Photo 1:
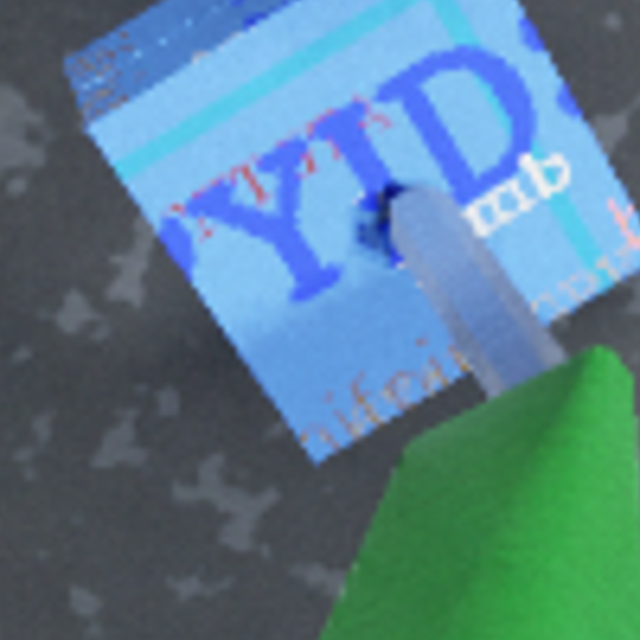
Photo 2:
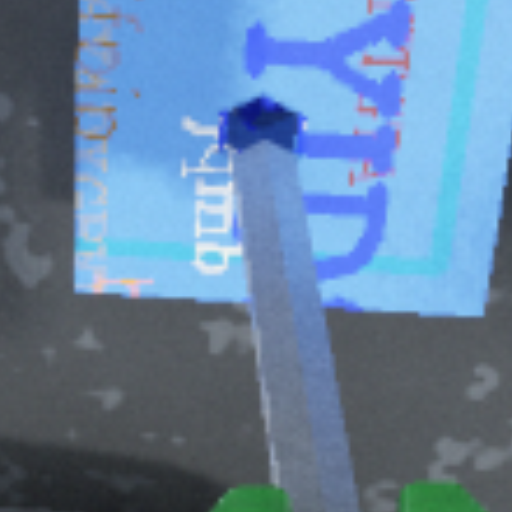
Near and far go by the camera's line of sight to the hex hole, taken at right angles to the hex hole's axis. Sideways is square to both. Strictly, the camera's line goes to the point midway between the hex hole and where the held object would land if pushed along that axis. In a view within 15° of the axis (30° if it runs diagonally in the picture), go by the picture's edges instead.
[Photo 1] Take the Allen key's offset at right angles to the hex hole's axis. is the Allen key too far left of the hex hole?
no
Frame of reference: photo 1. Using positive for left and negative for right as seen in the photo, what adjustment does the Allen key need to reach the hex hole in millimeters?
+1.7 mm
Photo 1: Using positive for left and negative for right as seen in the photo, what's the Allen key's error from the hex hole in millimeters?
-1.7 mm
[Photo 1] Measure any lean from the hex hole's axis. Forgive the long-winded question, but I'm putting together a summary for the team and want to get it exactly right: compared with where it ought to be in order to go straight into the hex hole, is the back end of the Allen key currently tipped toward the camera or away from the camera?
Toward
